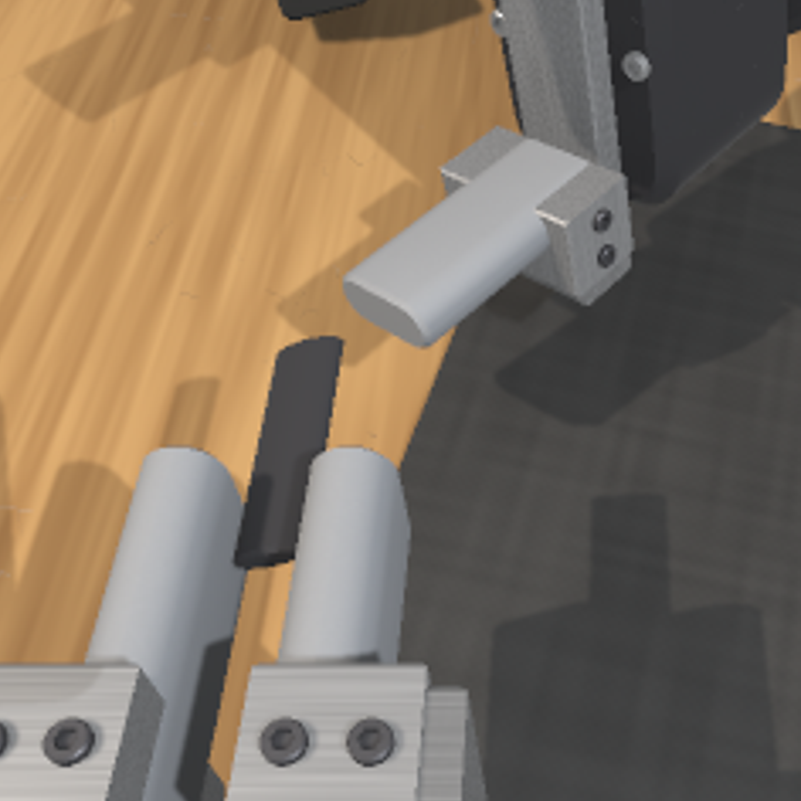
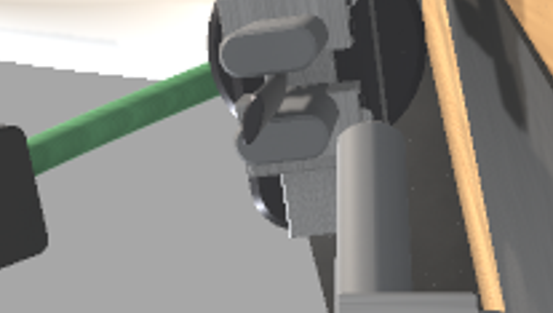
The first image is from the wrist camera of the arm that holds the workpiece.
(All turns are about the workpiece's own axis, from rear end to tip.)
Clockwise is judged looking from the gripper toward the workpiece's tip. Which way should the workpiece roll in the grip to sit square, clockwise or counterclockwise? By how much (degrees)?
Clockwise, 22 degrees

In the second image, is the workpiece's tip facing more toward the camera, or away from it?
Toward
